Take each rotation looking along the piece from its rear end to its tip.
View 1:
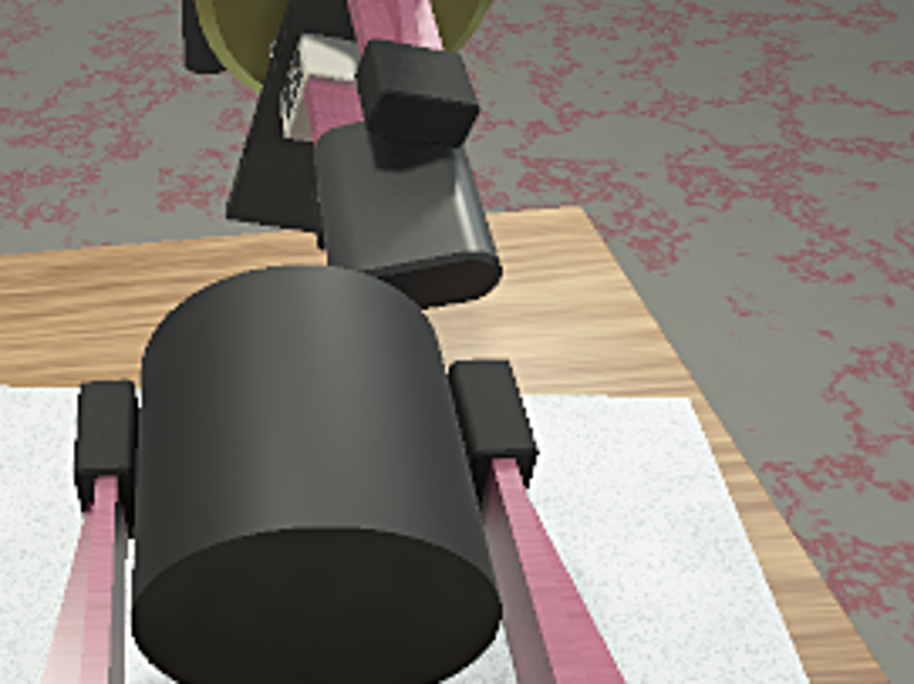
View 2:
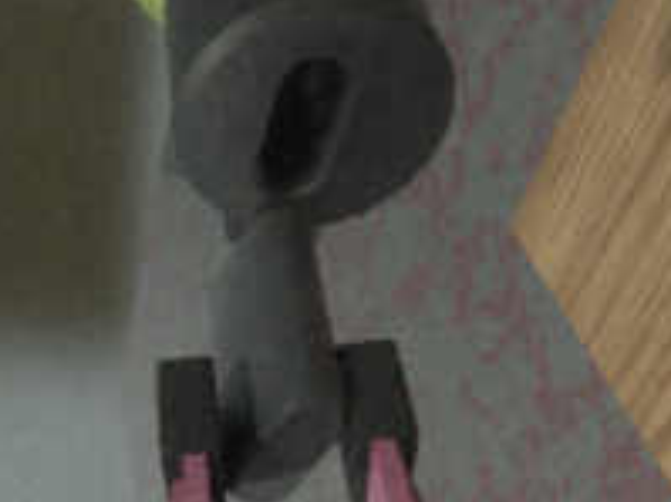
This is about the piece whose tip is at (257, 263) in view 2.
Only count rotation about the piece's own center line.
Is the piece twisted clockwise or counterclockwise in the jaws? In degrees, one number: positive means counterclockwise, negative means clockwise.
-27
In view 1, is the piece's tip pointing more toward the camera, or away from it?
Toward
